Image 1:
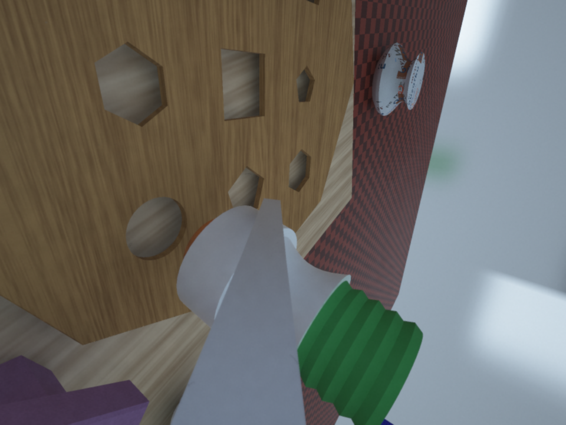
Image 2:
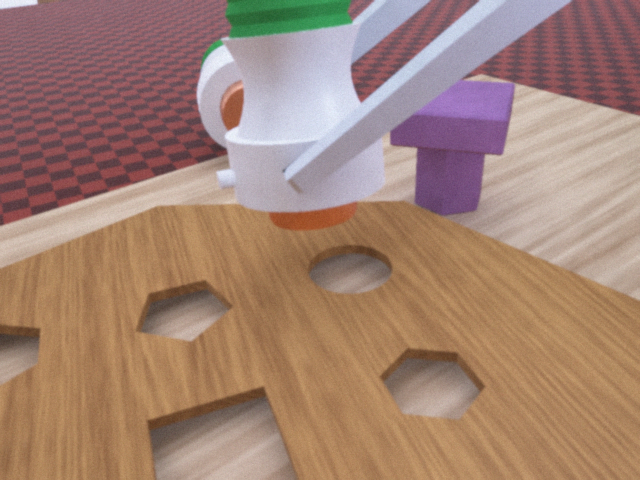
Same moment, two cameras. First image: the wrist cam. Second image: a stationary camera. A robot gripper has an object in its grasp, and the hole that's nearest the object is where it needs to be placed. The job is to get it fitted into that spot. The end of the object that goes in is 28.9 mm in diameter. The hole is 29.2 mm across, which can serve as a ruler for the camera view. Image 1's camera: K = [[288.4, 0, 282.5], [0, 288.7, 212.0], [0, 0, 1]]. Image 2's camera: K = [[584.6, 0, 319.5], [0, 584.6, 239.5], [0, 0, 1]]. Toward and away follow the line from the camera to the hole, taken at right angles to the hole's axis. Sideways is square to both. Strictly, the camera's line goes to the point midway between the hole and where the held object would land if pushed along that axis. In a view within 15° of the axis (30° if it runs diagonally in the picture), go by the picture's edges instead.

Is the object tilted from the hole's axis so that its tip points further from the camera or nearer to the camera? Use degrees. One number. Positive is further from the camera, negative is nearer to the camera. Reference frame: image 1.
-8
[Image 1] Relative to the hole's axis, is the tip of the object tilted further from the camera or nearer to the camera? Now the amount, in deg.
Nearer, 8 deg
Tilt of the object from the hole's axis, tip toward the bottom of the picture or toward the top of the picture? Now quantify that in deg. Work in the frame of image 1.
Up, 8 deg
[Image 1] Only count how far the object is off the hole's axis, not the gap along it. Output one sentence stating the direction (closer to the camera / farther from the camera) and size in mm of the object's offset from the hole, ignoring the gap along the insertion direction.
The object is 11.0 mm farther from the camera.
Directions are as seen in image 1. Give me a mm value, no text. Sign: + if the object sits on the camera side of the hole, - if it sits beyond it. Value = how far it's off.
-11.0
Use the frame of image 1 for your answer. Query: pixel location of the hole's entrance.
(159, 229)
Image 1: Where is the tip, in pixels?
(209, 245)
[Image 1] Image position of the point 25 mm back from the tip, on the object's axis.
(252, 276)
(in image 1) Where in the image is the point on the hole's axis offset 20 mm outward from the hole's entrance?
(188, 244)
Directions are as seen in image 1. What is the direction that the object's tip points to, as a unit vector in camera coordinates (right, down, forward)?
[-0.79, -0.44, 0.43]
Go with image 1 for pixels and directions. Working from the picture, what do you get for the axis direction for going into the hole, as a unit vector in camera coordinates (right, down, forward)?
[-0.81, -0.28, 0.52]
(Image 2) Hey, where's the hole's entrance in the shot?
(349, 267)
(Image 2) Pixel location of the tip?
(313, 215)
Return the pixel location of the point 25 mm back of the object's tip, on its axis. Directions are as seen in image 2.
(304, 140)
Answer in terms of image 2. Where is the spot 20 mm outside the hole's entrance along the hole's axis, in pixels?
(348, 217)
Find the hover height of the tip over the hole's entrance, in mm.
20.6 mm
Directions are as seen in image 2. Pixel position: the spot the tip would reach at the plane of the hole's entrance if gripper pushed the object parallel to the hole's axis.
(316, 266)
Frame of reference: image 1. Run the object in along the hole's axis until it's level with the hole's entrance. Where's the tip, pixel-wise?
(180, 230)
